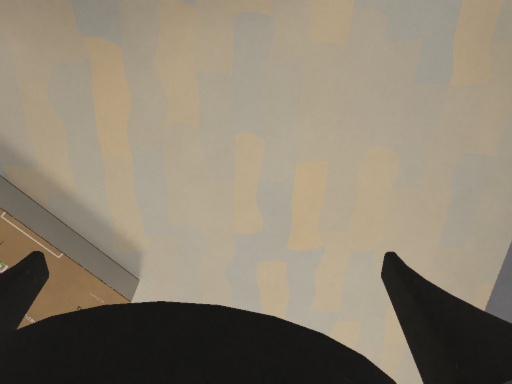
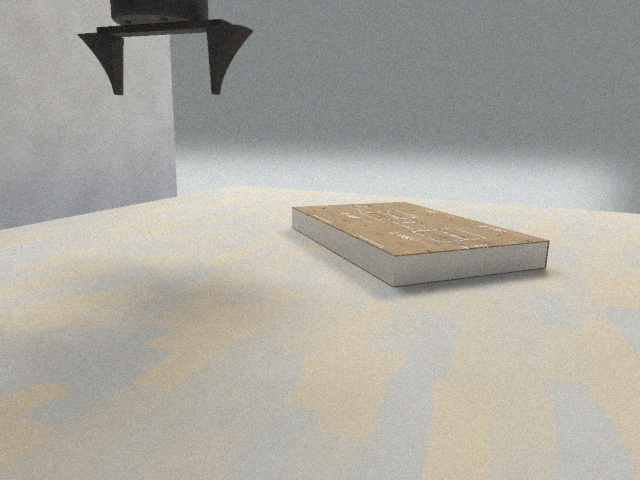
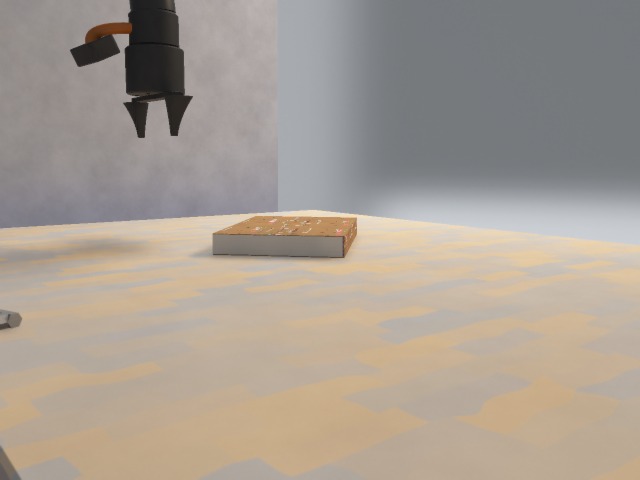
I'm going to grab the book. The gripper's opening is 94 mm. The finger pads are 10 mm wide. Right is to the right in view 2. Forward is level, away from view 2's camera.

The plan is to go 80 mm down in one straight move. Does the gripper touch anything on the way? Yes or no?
No
